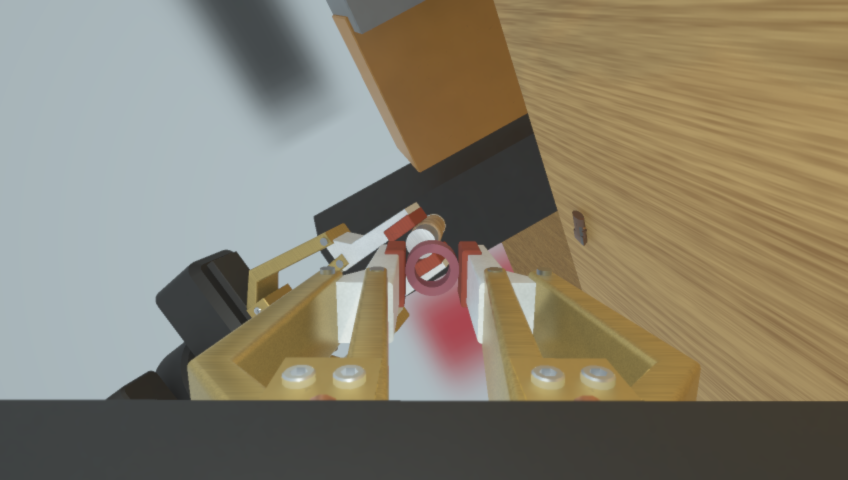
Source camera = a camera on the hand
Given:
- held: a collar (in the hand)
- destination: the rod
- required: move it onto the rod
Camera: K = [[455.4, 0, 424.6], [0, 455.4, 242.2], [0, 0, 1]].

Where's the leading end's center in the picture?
[431, 264]
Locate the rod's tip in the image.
[420, 243]
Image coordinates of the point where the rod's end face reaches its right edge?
[435, 243]
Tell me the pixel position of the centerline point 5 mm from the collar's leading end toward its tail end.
[432, 267]
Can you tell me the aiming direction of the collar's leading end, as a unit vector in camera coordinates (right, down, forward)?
[-0.01, -0.21, 0.98]
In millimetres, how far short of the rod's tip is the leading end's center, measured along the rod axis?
Hard to tell from nearly end-on: probably 17 to 39 mm. A side view would settle it.
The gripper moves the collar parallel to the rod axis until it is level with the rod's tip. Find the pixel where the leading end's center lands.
[434, 256]
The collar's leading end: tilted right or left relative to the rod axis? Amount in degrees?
Left, 4°
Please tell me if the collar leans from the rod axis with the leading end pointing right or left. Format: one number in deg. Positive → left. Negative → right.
4
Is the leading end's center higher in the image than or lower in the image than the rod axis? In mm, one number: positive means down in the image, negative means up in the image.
6
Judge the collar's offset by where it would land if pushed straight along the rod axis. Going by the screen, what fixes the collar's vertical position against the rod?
Bring it higher
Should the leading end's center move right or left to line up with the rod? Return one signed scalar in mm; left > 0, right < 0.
7
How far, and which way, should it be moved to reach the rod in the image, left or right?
7 mm left
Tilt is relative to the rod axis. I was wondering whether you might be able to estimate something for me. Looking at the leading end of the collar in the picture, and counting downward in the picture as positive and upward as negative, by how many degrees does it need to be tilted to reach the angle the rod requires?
+6°
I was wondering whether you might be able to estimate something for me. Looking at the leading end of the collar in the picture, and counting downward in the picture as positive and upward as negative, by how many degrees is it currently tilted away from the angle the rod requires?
-6°
